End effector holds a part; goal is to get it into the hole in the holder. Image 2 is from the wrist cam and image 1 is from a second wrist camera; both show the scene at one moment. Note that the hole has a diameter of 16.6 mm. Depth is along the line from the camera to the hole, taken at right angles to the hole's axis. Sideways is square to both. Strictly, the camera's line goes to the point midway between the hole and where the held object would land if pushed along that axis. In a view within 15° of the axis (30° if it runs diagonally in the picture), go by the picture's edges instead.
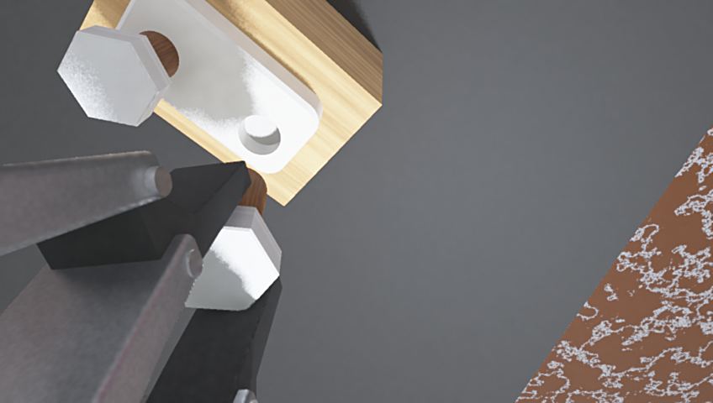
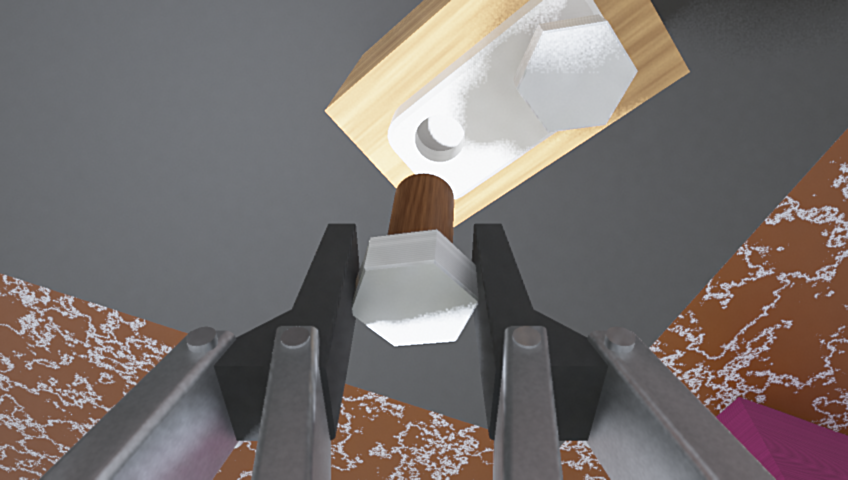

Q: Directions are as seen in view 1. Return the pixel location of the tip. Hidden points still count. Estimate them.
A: (241, 187)
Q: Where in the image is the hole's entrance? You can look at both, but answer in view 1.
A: (259, 135)
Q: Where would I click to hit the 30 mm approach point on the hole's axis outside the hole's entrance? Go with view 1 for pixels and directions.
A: (236, 172)
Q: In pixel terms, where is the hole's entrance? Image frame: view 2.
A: (439, 139)
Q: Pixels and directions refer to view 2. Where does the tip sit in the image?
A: (424, 196)
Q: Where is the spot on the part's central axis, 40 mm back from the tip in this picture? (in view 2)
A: (412, 305)
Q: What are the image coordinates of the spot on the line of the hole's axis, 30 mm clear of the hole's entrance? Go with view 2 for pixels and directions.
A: (435, 179)
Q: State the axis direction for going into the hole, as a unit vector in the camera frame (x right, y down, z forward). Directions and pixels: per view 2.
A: [0.06, -0.54, 0.84]
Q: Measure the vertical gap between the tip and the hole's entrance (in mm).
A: 35.6 mm
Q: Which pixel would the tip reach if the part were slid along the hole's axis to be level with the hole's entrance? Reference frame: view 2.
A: (431, 145)
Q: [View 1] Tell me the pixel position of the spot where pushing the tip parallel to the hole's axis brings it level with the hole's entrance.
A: (267, 141)
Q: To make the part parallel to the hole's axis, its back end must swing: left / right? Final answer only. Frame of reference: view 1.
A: Left
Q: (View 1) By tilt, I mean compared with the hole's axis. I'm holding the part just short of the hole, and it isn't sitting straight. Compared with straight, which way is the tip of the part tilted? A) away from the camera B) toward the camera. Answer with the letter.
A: A
